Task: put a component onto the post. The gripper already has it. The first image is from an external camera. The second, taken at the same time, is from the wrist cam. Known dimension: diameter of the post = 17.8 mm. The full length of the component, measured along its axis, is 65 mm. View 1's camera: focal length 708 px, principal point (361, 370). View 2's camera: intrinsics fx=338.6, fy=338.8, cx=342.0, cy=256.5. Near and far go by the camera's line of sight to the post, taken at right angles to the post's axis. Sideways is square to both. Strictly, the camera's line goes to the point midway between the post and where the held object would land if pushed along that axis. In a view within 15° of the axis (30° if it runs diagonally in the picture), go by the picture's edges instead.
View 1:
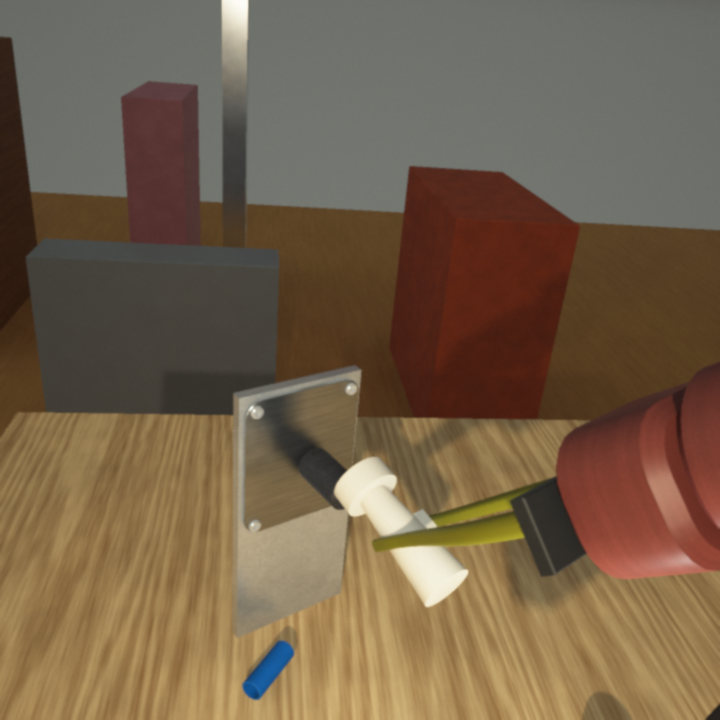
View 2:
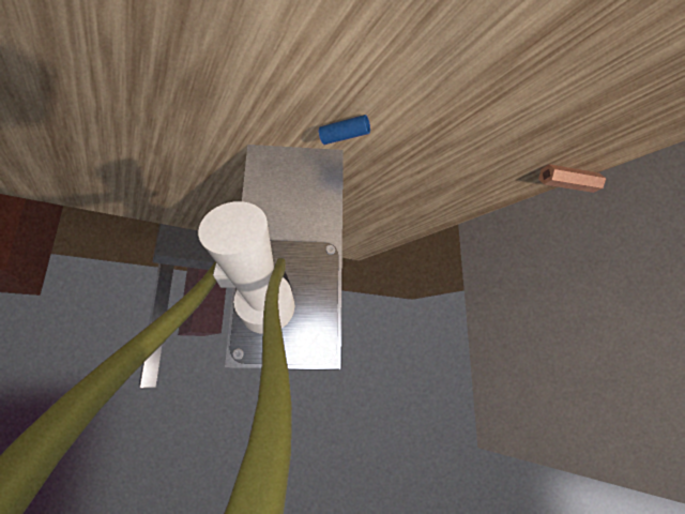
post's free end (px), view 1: (348, 496)
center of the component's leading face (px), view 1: (358, 477)
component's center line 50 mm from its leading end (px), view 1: (425, 561)
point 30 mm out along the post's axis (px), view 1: (385, 532)
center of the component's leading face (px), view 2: (267, 308)
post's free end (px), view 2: (271, 281)
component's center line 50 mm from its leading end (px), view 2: (243, 251)
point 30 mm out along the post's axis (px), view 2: (263, 267)
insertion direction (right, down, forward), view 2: [-0.08, 0.27, 0.96]
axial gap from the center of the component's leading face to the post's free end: 6.0 mm
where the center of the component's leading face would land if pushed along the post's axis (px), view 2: (269, 309)
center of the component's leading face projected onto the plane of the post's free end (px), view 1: (350, 470)
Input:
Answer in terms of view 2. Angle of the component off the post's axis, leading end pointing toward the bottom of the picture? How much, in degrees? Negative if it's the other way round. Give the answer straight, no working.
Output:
18
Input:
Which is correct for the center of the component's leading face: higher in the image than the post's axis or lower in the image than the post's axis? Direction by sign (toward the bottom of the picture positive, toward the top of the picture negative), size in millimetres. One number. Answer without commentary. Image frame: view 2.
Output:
15.0
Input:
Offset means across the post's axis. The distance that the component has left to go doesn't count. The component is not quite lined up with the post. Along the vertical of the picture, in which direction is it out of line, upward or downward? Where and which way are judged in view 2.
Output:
Downward
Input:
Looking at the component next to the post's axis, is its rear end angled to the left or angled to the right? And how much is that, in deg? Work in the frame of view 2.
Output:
left, 4°
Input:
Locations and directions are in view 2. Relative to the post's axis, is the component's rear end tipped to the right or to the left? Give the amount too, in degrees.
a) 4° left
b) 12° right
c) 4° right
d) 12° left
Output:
a
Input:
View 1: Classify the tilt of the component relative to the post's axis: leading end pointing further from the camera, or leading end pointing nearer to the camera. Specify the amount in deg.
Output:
nearer, 17°
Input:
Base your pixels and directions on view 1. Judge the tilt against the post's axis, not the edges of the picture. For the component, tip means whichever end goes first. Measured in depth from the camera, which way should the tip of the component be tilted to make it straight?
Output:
Away from the camera
